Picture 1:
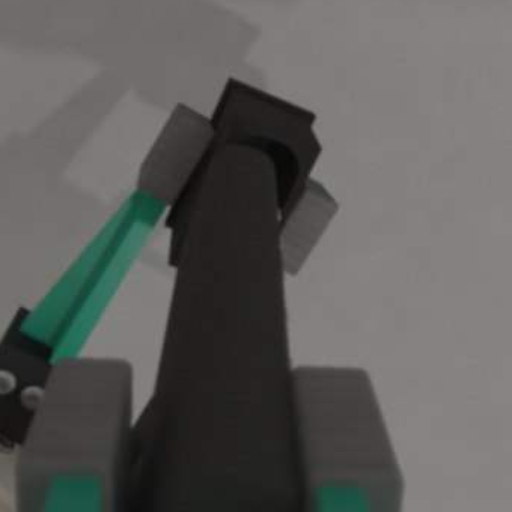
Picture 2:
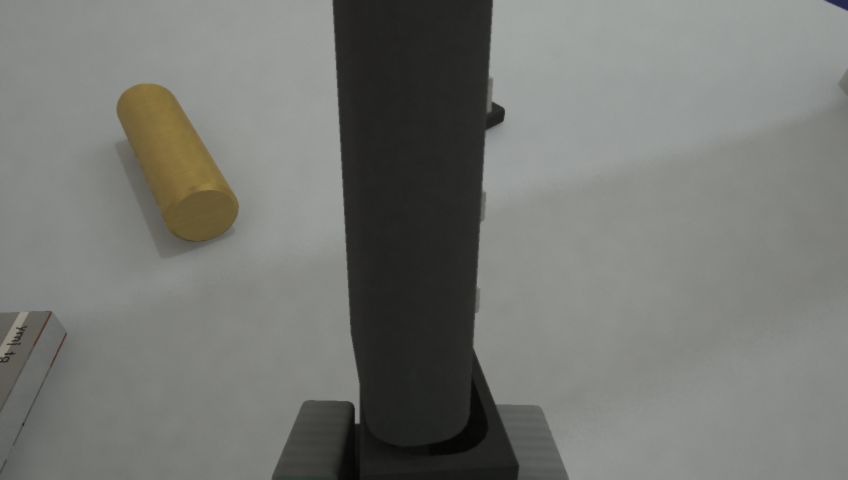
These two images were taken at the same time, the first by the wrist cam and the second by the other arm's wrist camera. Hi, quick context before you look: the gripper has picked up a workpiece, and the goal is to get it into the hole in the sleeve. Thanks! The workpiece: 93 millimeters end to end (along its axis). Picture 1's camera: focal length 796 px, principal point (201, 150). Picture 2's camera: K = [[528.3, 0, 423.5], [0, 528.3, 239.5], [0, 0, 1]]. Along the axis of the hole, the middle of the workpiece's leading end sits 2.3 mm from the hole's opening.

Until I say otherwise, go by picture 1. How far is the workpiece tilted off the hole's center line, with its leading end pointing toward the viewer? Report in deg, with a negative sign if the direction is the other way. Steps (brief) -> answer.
If it were straight, the workpiece would be seen about 21° from end-on
It's seen about 23° from end-on
Its back end leans 23 - 21 = 2° away from the viewer, so its leading end points toward the viewer
Final answer: 2

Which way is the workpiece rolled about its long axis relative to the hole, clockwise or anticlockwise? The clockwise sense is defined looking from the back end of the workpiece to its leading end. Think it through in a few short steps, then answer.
Across its leading end, its midline runs from (200, 204) to (253, 221)
Matched to the hole, that would run from (201, 201) to (252, 223)
So it's rolled about 6° anticlockwise
Final answer: anticlockwise

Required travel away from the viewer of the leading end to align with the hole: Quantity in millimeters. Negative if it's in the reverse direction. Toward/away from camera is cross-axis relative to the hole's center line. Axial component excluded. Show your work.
Picture 1: leading end at (226, 212), hole at (243, 208)
Picture 2: leading end at (403, 371), hole at (423, 377)
Let g be the gap along the axis, d the offset away from picture 1's camera, and s the offset to the right in picture 1
s ≈ -3.5 mm
In picture 1 it looks 0.3 mm out along the axis: 0.36 g + 0.93 d + 0.03 s = 0.3
In picture 2 it looks 0.8 mm out along the axis: 0.82 g - 0.45 d + 0.35 s = 0.8
Solving: g = 2.2 mm, d = -0.4 mm
Final answer: 0.4

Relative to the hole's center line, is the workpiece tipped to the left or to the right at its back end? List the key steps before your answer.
Leading end at (226, 212)
50 mm back along its center line: (216, 347)
If it were straight, that would be at (236, 335)
The difference has a component of 20.5 px to the left
At about 6.76 px/mm, that's 20.5 / 6.76 = 3.0 mm
Its back end leans asin(3.0 / 50) = 3° that way, so its leading end points to the right
Final answer: left

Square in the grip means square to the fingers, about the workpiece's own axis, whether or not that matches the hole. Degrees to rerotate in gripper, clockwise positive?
-16°

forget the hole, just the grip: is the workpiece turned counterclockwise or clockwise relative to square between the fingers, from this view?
clockwise

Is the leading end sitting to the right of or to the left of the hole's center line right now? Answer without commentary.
left
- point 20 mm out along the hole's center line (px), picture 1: (248, 247)
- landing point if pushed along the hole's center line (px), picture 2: (403, 384)
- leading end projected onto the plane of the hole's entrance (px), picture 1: (226, 208)

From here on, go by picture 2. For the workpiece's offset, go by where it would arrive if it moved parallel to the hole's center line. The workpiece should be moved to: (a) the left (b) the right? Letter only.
b

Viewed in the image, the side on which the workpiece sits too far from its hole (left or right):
Left

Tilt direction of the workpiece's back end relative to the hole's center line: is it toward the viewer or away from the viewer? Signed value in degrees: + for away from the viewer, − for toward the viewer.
-4

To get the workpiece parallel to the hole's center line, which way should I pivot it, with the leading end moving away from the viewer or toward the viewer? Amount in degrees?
4° toward
